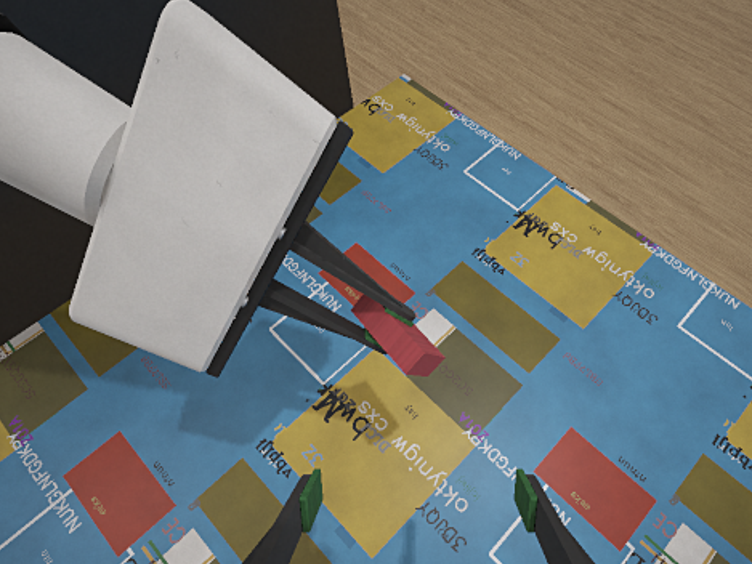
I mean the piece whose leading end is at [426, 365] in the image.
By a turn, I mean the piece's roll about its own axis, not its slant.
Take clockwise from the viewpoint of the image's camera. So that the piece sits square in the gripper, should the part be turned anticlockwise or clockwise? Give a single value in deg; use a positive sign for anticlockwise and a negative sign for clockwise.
6.4
